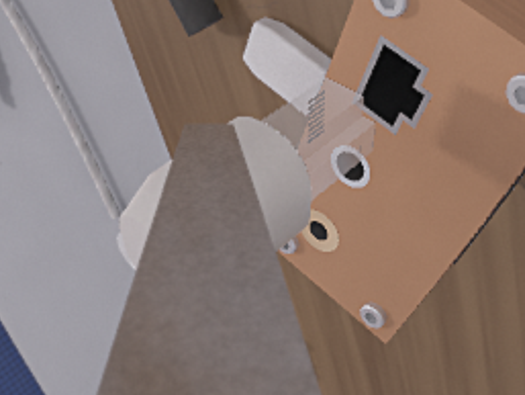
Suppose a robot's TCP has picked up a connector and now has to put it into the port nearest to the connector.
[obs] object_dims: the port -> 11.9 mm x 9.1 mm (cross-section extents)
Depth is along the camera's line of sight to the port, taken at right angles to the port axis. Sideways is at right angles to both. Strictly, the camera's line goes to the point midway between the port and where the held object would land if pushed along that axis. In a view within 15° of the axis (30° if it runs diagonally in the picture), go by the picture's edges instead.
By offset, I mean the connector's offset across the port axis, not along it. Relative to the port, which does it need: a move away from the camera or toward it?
toward

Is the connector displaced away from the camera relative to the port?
Yes

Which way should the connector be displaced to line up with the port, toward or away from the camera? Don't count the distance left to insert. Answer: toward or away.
toward

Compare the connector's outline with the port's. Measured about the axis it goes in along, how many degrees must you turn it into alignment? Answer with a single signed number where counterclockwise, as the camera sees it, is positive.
-15.4 degrees

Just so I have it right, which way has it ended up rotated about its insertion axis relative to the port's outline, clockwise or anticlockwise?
Anticlockwise

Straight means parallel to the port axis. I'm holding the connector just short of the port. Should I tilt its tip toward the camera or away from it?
Away from the camera.

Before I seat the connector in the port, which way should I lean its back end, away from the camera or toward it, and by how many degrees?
Toward the camera, by 7.4 degrees.
